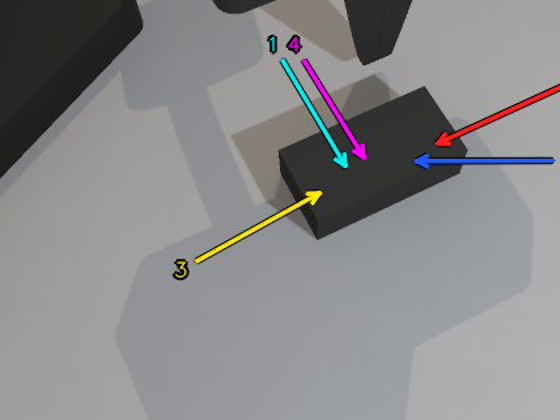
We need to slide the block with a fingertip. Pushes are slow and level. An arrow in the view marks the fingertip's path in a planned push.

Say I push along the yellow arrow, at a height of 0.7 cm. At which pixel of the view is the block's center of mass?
(371, 162)

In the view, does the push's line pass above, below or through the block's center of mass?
Through it

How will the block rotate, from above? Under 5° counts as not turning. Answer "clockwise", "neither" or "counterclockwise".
neither
